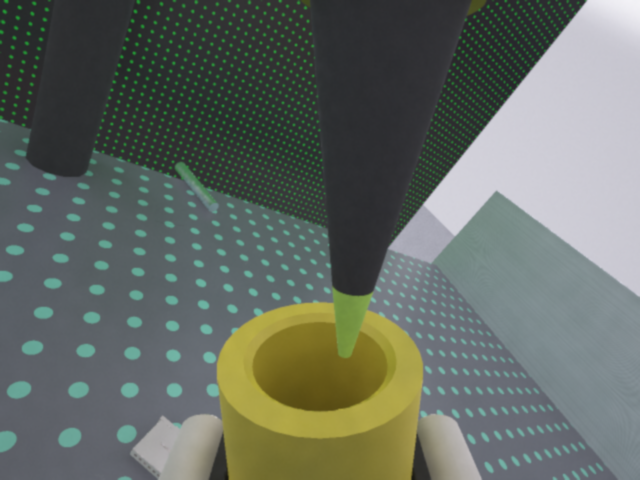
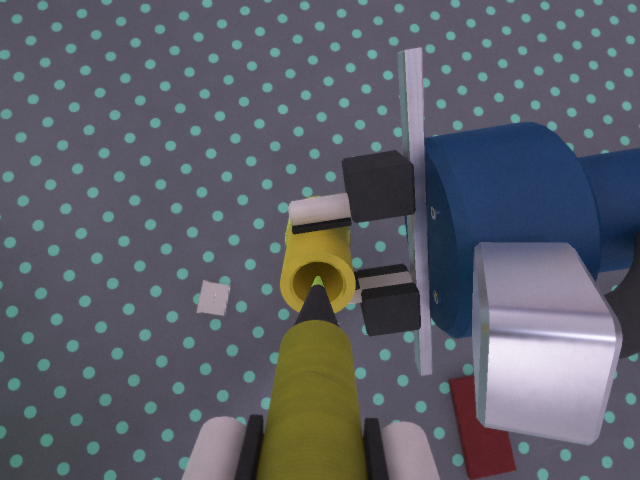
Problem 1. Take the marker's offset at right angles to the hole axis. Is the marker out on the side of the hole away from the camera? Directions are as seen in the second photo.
No

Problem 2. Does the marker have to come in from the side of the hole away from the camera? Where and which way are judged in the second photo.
No

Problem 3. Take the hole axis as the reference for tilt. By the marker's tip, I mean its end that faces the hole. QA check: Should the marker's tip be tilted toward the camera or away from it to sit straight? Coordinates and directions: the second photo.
The tip should be tilted 4° toward the camera.
